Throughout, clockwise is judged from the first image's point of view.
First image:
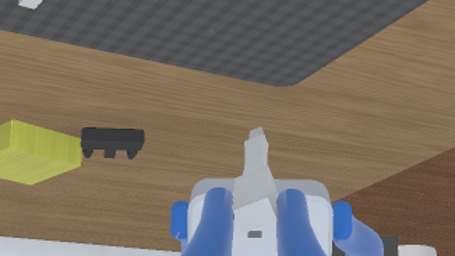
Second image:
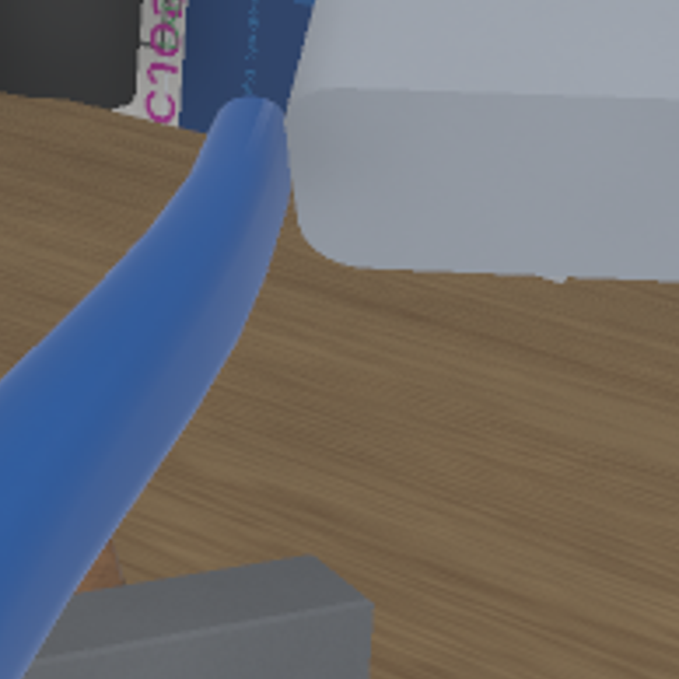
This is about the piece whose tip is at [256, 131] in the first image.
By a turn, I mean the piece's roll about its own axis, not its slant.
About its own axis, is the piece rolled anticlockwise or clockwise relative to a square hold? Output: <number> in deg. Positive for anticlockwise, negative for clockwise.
23

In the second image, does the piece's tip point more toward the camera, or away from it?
Toward
